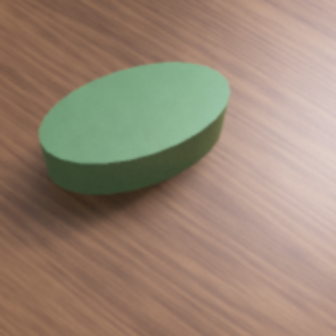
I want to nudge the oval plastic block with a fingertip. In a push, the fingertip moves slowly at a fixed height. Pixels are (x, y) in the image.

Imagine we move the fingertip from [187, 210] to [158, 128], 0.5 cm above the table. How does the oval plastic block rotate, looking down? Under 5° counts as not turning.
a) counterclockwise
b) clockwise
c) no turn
a
